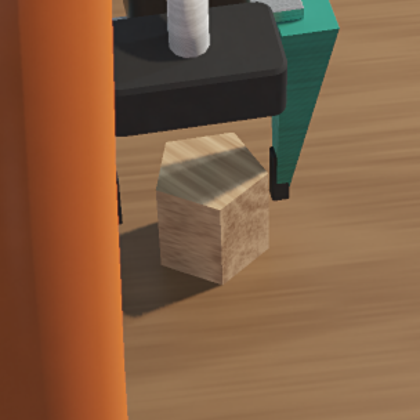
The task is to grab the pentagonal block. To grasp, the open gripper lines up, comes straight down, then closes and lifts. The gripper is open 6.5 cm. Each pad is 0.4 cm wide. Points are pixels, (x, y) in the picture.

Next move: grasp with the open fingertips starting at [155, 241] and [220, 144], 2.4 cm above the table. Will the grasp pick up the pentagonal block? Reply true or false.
true
